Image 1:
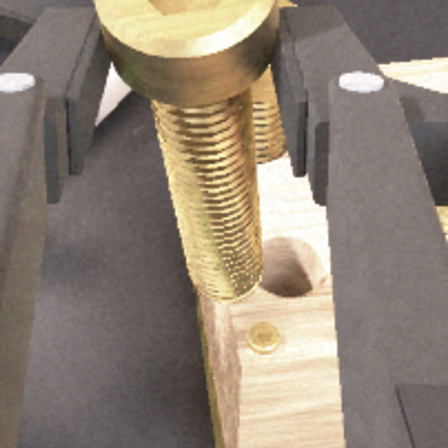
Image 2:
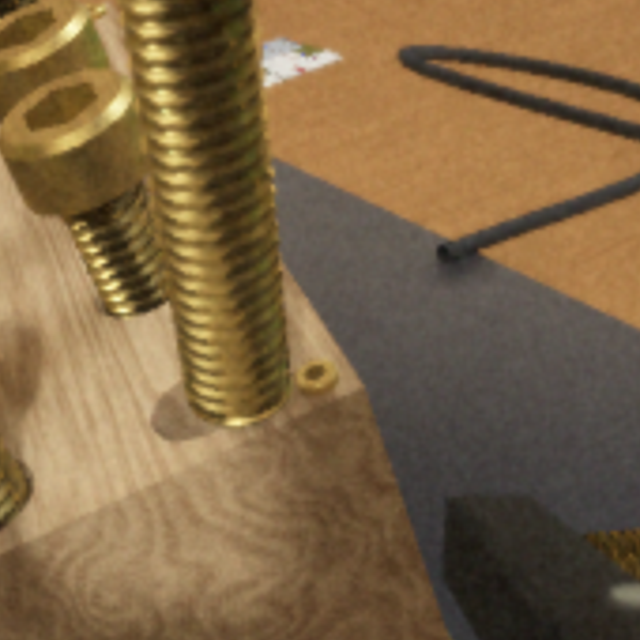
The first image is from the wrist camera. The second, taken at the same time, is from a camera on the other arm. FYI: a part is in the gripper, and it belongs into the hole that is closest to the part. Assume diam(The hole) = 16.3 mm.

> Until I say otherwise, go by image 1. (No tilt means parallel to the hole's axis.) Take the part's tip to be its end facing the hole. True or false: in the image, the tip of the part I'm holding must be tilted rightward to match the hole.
False
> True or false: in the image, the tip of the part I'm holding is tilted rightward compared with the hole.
True
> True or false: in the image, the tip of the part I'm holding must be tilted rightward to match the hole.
False
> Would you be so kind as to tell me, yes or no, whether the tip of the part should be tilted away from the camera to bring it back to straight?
No
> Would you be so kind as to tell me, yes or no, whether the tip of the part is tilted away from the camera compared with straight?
Yes
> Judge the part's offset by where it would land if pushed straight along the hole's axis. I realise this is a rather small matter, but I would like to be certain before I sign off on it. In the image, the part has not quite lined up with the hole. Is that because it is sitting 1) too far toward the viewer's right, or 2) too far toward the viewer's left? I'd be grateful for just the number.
2
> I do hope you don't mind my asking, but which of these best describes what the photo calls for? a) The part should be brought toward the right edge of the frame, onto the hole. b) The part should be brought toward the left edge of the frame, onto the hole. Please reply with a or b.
a
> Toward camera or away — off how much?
9 mm toward the camera.
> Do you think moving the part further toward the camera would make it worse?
Yes
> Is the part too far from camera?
No
